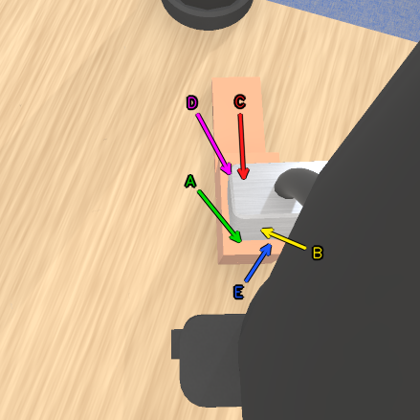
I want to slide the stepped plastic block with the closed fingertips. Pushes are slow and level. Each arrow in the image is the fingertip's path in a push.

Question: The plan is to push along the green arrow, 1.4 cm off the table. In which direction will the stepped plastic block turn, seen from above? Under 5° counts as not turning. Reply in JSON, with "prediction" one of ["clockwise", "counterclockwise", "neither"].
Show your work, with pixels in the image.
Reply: The push goes from (199, 191) to (239, 240).
In the image, it goes mostly down.
The center of mass is at (244, 194).
The push's line passes left of the center of mass.
Pushing down, left of the center of mass, turns it counterclockwise.
Answer: {"prediction": "counterclockwise"}
